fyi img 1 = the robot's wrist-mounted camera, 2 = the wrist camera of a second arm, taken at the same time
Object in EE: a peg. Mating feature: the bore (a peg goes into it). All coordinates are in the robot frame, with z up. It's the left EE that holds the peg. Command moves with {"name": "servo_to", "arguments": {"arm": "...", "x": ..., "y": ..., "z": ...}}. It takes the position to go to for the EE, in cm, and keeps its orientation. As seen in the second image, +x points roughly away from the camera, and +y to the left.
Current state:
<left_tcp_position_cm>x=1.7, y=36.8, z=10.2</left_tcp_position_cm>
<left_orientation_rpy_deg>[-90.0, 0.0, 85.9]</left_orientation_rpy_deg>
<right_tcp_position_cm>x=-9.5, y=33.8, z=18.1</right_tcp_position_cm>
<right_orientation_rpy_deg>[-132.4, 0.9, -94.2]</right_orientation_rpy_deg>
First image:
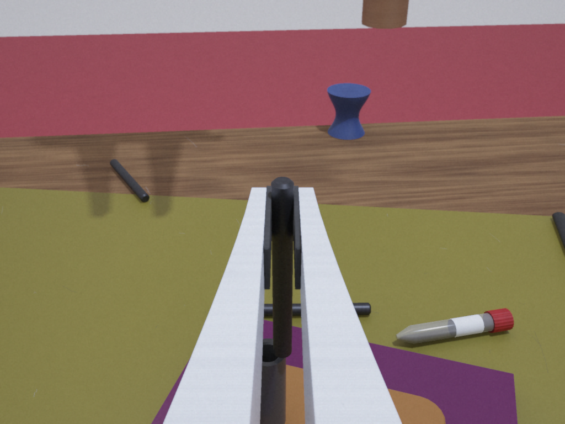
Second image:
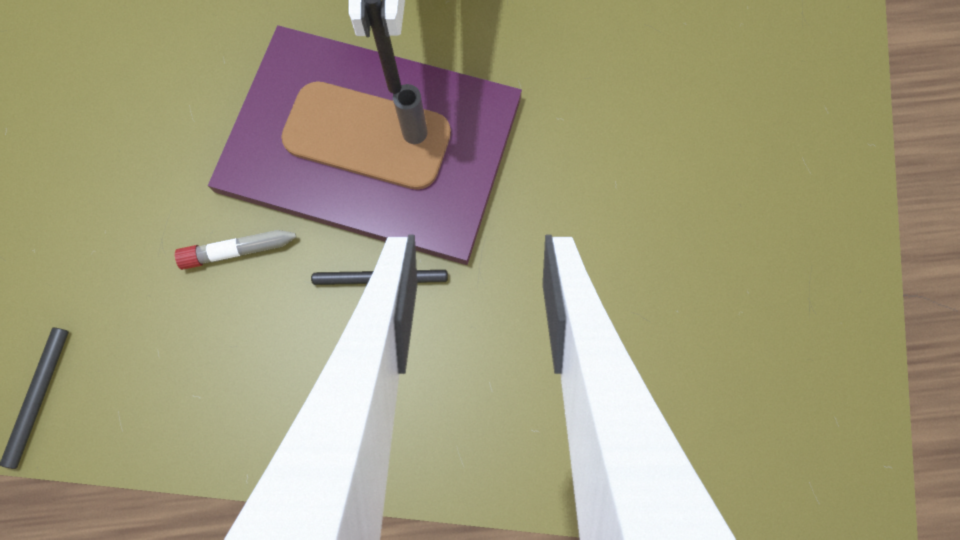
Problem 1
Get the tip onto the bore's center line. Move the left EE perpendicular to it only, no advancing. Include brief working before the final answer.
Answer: Now at x=1.7, y=36.8, z=10.2
Move by x=-0.3, y=-0.5, z=0.0
x: 1.7 - 0.3 = 1.4
y: 36.8 - 0.5 = 36.3
z: 10.2 + 0.0 = 10.2
Final answer: {"name": "servo_to", "arguments": {"arm": "left", "x": 1.4, "y": 36.3, "z": 10.2}}
